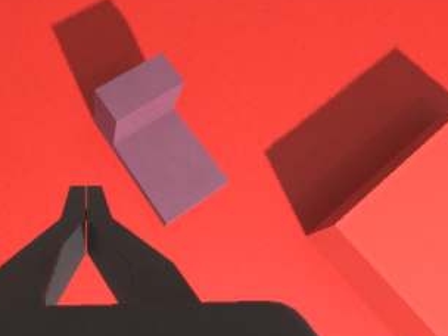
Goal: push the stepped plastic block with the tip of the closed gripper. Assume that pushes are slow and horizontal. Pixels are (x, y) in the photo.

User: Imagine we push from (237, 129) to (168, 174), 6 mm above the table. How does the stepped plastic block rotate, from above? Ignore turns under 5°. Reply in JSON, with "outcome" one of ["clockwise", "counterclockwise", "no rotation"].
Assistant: {"outcome": "clockwise"}

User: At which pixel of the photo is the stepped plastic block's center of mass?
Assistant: (147, 124)
